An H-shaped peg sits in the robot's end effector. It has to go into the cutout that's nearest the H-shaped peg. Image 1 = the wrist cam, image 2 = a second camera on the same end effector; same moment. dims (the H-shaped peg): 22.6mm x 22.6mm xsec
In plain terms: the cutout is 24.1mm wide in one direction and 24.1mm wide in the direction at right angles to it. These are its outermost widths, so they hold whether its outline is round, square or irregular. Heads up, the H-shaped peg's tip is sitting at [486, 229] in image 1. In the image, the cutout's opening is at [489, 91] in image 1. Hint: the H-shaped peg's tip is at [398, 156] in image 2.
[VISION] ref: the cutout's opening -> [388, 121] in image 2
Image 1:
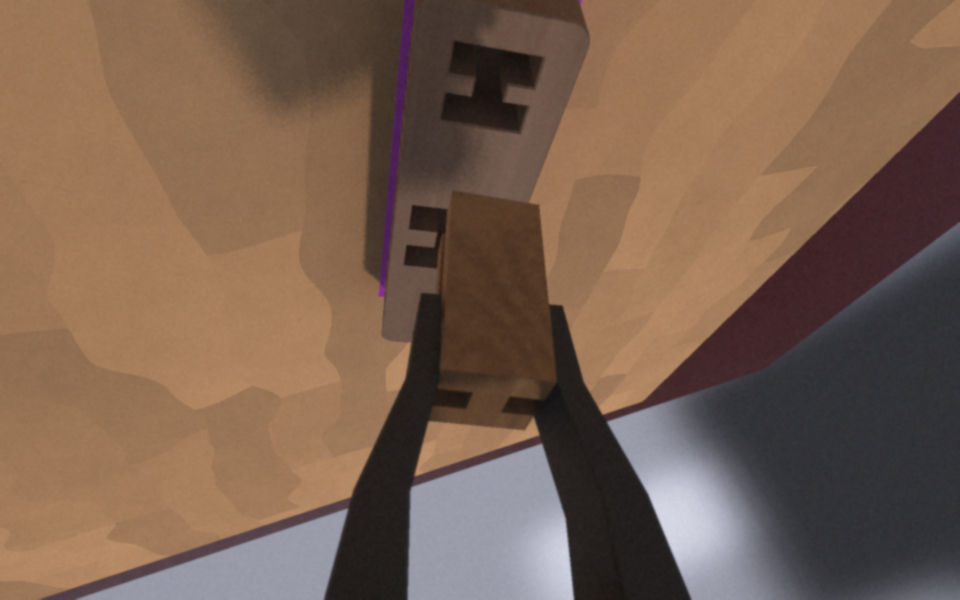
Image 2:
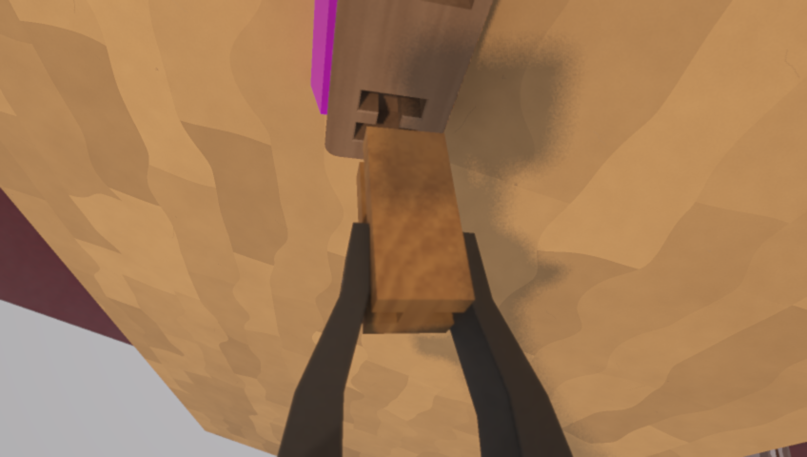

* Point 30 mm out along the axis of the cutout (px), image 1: [496, 162]
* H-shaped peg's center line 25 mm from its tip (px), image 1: [486, 302]
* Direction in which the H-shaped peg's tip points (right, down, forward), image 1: [0.00, -0.78, 0.62]
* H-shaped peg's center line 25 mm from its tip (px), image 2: [405, 226]
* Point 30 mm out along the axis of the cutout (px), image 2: [390, 181]
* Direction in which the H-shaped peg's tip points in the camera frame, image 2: [-0.09, -0.85, 0.52]
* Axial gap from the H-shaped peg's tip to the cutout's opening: 36 mm
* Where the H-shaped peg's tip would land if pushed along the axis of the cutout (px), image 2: [394, 81]
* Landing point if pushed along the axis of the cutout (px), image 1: [480, 143]

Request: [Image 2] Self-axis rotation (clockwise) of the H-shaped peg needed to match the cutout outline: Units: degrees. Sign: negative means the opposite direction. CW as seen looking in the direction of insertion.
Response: 0

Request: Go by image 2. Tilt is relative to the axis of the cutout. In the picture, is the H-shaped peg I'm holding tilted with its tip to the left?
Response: Yes

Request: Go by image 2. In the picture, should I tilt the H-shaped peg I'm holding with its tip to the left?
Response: No

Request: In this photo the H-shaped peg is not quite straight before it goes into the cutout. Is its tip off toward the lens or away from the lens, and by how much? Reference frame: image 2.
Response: Toward the lens, 3°

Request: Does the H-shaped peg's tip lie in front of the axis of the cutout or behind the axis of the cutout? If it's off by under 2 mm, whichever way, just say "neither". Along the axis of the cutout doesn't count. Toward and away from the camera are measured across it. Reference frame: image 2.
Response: In front
